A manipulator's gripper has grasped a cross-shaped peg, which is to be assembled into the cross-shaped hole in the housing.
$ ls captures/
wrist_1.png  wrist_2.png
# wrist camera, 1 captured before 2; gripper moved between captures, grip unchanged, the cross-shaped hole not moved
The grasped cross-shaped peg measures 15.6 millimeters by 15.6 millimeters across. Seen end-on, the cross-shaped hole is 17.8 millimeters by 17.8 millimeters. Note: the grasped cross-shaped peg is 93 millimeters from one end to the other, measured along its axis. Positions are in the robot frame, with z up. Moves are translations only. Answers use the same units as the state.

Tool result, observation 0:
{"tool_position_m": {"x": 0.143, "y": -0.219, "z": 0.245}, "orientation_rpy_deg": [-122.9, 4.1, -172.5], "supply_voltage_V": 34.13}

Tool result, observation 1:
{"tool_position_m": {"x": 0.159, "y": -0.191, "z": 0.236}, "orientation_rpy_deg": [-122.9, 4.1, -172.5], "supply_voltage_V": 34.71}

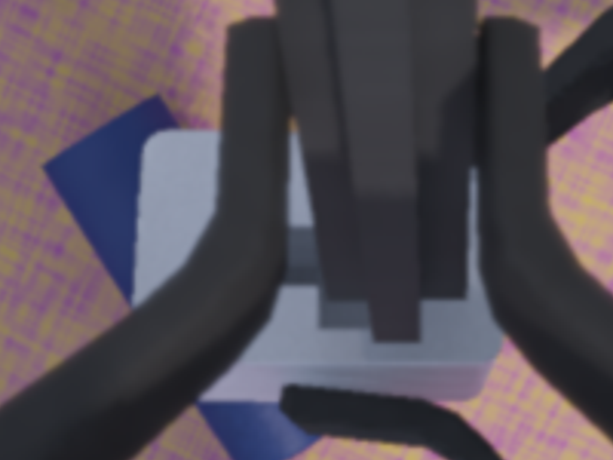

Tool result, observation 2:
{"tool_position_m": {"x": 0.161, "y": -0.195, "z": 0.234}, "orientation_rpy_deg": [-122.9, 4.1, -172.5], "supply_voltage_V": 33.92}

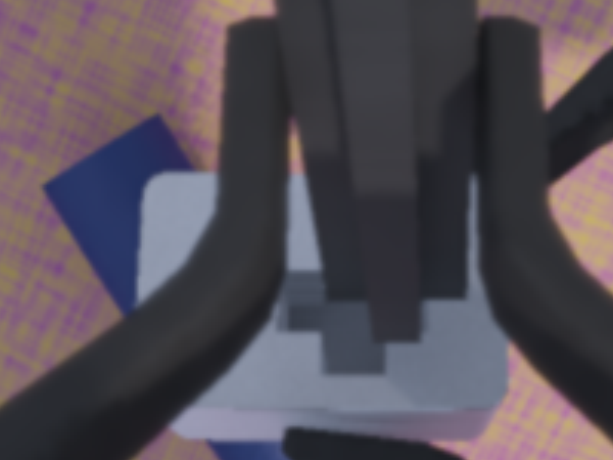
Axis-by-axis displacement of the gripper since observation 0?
{"x": 0.018, "y": 0.024, "z": -0.011}

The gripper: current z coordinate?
0.234 m
